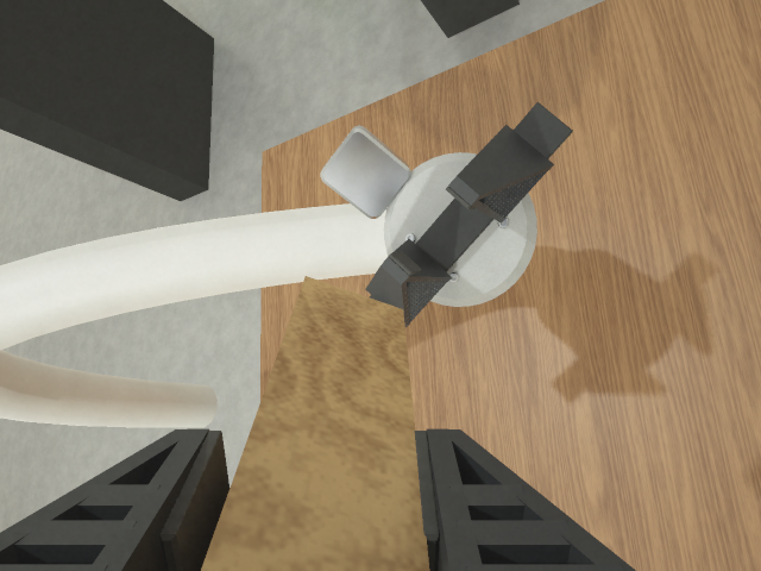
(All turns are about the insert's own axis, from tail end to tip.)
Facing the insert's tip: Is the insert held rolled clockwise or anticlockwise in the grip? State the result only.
anticlockwise

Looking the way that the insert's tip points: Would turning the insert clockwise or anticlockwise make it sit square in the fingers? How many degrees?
21° anticlockwise

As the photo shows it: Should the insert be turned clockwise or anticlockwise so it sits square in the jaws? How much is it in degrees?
21° anticlockwise

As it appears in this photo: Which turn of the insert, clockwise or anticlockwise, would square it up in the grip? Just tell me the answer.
anticlockwise
